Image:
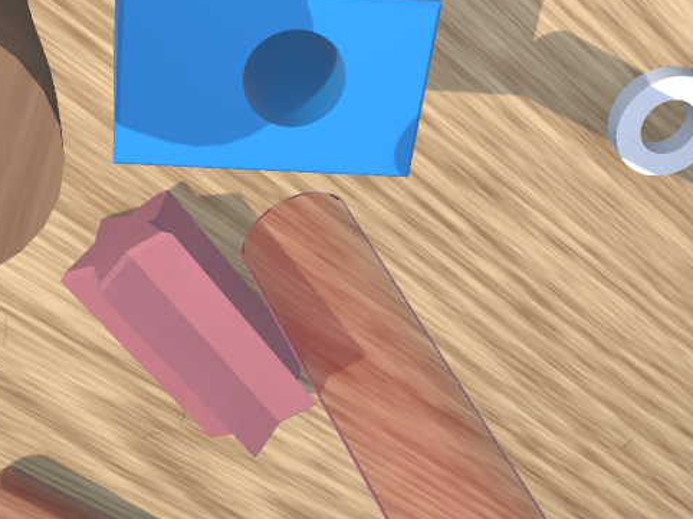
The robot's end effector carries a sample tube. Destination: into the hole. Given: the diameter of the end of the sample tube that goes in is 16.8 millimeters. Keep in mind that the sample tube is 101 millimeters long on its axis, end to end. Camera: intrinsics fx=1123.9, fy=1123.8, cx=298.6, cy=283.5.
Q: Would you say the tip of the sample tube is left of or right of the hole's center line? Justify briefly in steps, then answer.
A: Tip at (292, 229), hole at (294, 79)
Gap along the axis ≈ 44.4 mm
Pushed straight in, it lands at (259, 101)
Its miss has a component of 40.1 px left
Scale that way ≈ 5.72 px/mm
Offset = 40.1 / 5.72 = 7.0 mm
Final answer: Left
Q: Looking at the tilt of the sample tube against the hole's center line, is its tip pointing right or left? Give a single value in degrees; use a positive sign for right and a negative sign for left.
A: -13
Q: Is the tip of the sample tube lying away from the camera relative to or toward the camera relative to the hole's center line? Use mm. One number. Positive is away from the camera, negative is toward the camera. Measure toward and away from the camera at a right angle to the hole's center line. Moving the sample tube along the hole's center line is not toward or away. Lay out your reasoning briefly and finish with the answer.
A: Tip at (292, 229), hole at (294, 79)
Gap along the axis ≈ 44.4 mm
Pushed straight in, it lands at (259, 101)
Its miss has a component of 11.3 px away from the camera
Scale that way ≈ 5.27 px/mm
Offset = 11.3 / 5.27 = 2.1 mm
Final answer: +2.1
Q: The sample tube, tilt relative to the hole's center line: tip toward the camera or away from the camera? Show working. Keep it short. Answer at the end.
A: Tip at (292, 229)
30 mm back along its center line: (391, 396)
If it were straight, that would be at (324, 355)
The difference has a component of 75.4 px away from the camera
At about 6.19 px/mm, that's 75.4 / 6.19 = 12.2 mm
Its tail end leans asin(12.2 / 30) = 24° that way, so its tip points toward the camera
Final answer: Toward
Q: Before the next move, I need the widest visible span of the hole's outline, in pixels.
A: 104 px
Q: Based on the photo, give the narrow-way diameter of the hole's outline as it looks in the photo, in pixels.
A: 96 px
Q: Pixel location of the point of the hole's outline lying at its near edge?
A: (281, 31)
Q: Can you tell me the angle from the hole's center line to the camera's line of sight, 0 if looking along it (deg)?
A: 24°
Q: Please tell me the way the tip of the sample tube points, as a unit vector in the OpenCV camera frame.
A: [-0.43, -0.74, 0.51]
